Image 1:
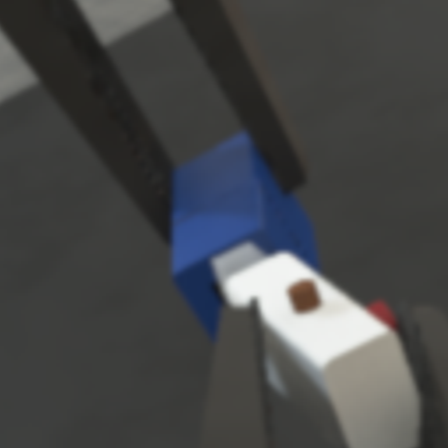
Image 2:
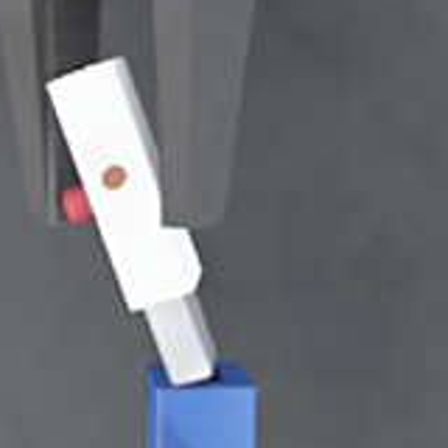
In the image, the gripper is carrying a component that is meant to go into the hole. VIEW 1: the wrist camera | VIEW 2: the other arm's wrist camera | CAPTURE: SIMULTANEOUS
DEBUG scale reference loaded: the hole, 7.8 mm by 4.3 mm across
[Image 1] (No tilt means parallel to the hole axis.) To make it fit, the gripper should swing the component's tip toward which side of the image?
Right
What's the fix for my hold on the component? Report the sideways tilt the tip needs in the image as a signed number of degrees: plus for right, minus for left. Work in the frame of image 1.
17°
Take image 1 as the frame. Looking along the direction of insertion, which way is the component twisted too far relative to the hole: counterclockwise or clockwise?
clockwise
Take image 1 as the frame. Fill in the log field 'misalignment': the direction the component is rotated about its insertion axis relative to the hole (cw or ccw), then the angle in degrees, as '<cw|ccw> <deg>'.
cw 11
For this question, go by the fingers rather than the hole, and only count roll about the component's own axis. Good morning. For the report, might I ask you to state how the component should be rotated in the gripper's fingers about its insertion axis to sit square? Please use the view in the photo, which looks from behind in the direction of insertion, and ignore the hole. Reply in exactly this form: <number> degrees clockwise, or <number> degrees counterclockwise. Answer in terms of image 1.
22 degrees clockwise
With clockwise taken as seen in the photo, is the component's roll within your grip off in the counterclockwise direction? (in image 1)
Yes
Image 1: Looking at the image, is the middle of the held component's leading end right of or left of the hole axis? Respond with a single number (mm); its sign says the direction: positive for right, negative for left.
-0.7
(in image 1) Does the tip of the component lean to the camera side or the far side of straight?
It leans to the far side, by 10°.
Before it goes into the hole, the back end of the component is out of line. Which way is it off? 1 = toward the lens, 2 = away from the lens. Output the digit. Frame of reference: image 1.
1
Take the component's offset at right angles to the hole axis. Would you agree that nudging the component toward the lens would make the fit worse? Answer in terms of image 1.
Yes
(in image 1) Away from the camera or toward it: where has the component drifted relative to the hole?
Toward it
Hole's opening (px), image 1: [251, 307]
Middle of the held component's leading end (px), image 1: [242, 286]
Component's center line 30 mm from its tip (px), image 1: [371, 397]
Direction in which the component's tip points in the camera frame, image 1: [-0.30, -0.11, 0.95]
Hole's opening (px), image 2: [199, 374]
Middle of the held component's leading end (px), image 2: [196, 369]
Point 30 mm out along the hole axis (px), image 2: [200, 73]
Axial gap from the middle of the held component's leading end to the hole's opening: 1.1 mm
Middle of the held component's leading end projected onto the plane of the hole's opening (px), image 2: [196, 380]
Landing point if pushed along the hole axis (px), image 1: [242, 280]
